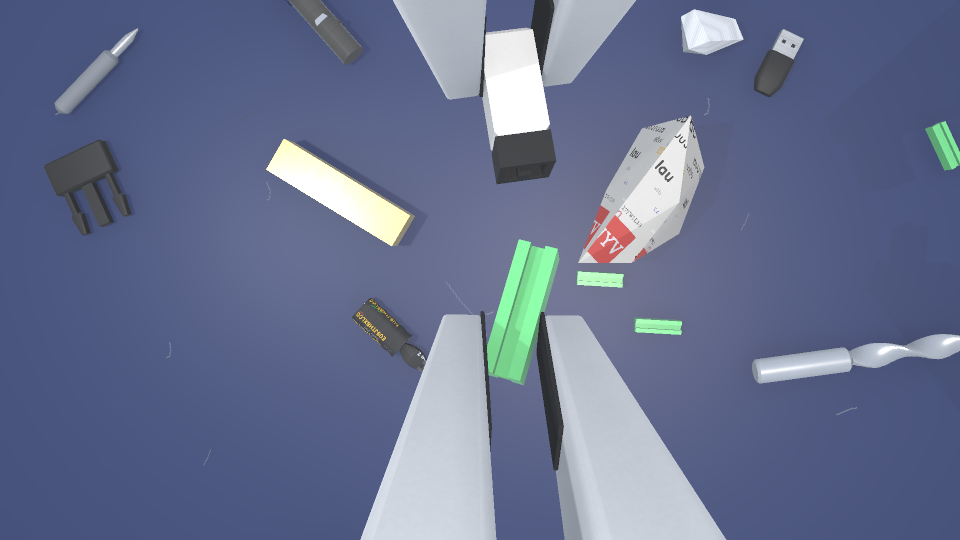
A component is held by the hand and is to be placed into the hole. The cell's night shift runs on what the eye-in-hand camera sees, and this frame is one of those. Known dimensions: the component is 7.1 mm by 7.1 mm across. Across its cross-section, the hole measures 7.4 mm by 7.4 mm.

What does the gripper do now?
Swing the component's tail end 25 degrees right and 5 degrees away from the camera, pivoting on its tip. Roll it 11 degrees clockwise, as seen from its tail end. Shift the component 4.2 mm away from the camera. Then guide it straight in.
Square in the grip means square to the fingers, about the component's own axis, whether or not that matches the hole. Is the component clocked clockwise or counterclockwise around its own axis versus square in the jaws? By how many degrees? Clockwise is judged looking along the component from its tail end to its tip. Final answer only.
counterclockwise, 12 degrees
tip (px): (539, 249)
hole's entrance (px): (525, 172)
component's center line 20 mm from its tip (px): (508, 355)
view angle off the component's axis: 76 degrees
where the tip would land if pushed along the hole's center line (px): (525, 166)
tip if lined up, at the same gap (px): (539, 253)
